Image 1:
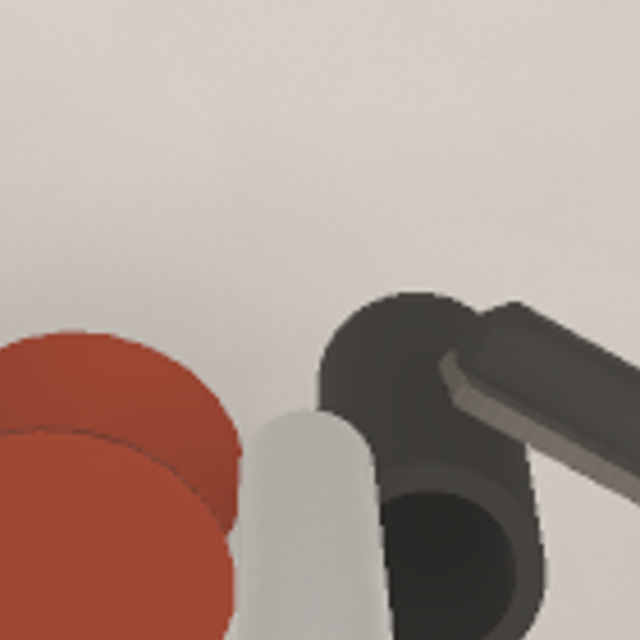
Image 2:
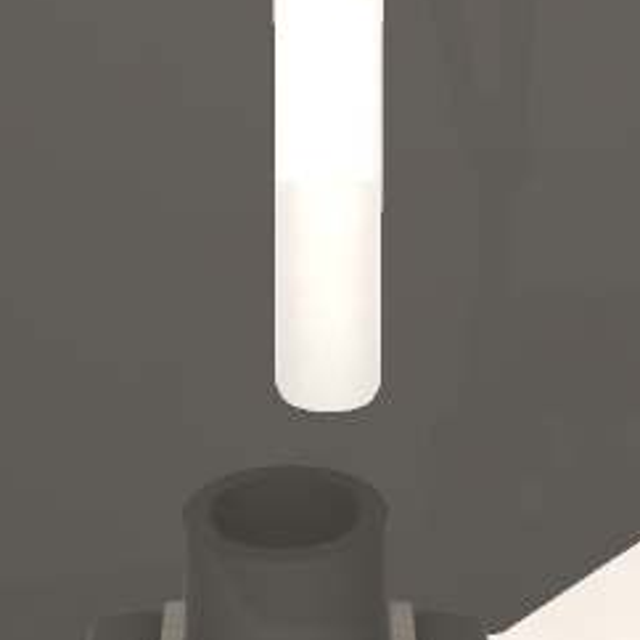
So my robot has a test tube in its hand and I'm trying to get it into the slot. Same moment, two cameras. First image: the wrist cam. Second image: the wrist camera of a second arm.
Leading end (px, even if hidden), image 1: (306, 468)
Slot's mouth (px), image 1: (429, 574)
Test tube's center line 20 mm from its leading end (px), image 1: (312, 598)
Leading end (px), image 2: (327, 391)
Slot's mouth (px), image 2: (285, 510)
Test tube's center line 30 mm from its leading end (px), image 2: (328, 71)
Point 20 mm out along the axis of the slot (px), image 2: (280, 278)
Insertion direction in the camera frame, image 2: [0.02, 0.99, 0.12]
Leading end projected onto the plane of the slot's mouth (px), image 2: (328, 443)
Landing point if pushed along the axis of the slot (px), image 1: (307, 440)

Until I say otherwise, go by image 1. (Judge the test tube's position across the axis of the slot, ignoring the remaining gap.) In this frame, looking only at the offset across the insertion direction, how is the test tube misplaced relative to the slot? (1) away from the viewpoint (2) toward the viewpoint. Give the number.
2

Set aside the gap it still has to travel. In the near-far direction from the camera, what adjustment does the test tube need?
Move it farther from the camera.

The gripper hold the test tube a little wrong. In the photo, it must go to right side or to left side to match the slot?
Right side

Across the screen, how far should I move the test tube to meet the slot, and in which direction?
8.8 mm to the right

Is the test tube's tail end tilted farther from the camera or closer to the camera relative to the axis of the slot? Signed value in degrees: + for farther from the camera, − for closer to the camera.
0

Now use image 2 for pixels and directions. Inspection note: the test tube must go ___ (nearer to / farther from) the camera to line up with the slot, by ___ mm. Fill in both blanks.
Nearer to, 13.1 mm
